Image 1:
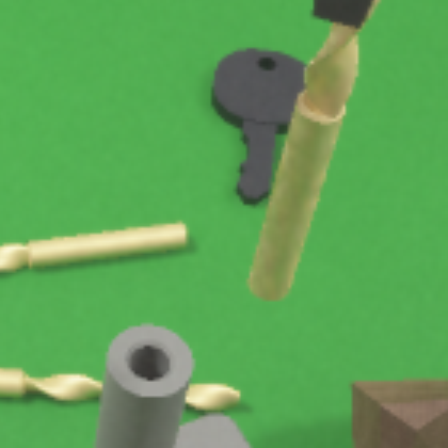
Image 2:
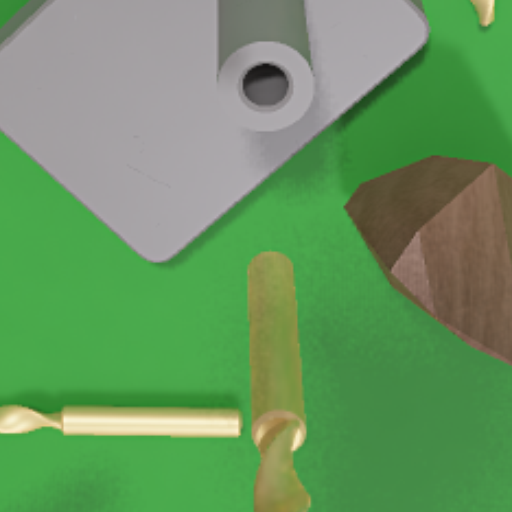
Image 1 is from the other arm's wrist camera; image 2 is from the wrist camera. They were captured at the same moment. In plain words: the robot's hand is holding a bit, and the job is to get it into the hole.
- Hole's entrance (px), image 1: (150, 360)
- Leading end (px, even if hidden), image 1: (268, 286)
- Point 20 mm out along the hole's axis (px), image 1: (167, 269)
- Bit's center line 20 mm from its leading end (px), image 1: (301, 174)
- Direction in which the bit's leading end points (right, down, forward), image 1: [-0.04, 0.60, 0.80]
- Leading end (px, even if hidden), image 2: (270, 268)
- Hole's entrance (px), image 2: (265, 87)
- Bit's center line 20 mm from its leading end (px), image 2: (275, 369)
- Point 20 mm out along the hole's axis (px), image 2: (269, 159)
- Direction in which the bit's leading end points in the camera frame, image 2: [0.00, -0.47, 0.88]
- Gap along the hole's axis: 22.0 mm
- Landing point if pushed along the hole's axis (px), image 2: (266, 180)
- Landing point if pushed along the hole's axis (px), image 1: (239, 386)
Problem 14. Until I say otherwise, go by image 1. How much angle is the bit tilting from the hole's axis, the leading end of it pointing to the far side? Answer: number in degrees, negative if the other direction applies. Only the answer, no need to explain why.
0
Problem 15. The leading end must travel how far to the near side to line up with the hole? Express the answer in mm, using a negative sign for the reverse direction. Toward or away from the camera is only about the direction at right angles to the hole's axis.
-0.7
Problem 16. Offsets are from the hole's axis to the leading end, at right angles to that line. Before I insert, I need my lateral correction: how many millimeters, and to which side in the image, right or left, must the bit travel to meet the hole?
12.1 mm, left
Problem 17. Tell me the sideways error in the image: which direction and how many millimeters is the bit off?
Right, 12.1 mm
